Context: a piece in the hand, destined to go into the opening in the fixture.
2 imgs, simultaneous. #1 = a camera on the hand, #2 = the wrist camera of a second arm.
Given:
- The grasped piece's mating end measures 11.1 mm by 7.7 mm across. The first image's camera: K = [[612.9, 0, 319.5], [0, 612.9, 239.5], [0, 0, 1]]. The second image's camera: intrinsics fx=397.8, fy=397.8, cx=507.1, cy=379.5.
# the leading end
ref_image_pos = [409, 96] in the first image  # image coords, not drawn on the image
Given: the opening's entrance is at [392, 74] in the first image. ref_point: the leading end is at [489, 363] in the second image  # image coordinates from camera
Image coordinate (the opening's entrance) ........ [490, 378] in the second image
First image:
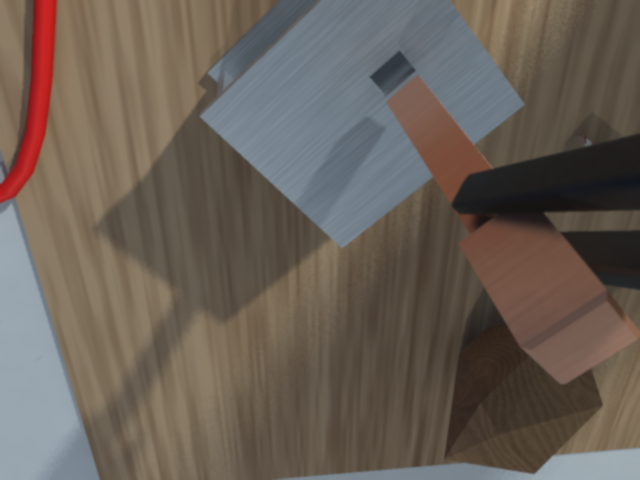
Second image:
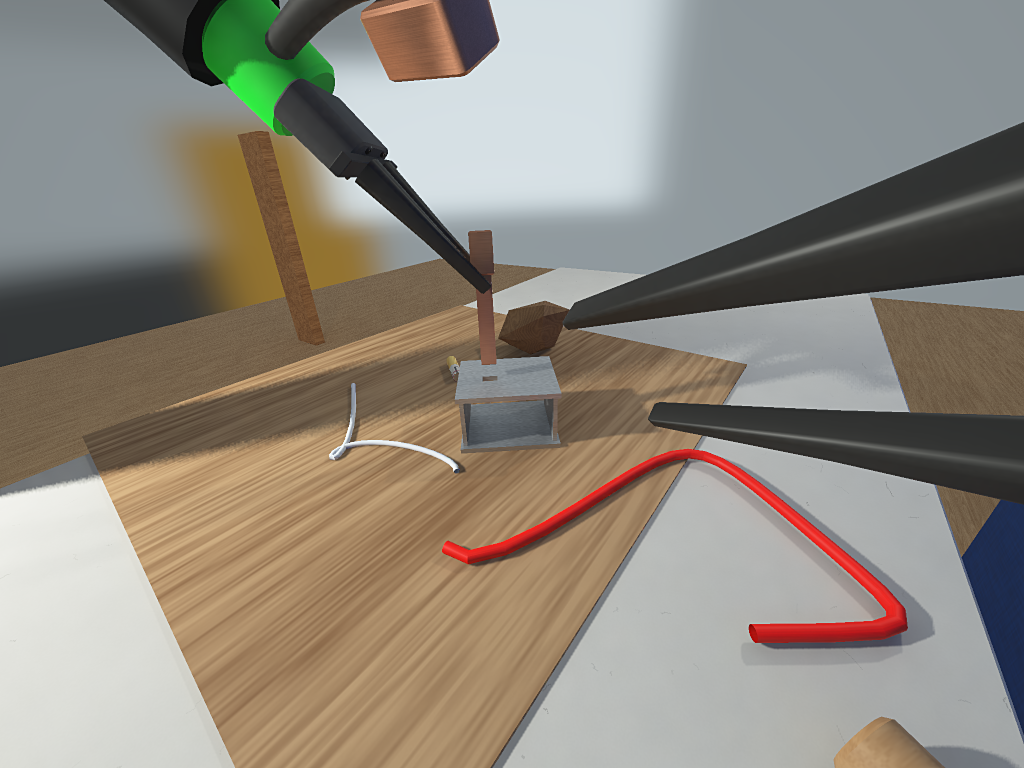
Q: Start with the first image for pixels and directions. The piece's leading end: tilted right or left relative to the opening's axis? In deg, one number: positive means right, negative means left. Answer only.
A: -5
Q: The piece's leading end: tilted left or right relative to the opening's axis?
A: Left
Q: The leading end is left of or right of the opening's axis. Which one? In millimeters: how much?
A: Right, 2.7 mm
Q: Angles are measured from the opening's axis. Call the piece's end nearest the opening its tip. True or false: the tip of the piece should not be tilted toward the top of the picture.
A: True
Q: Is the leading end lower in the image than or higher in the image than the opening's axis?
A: Lower
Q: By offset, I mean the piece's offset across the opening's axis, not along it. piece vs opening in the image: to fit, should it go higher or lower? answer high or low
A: high
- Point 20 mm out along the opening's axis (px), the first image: [408, 97]
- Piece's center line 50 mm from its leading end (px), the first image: [481, 197]
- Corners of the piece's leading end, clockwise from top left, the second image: [482, 362], [495, 361], [495, 364], [482, 365]
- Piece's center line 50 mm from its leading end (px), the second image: [484, 294]
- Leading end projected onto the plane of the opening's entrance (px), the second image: [490, 376]
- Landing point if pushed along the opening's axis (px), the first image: [400, 84]
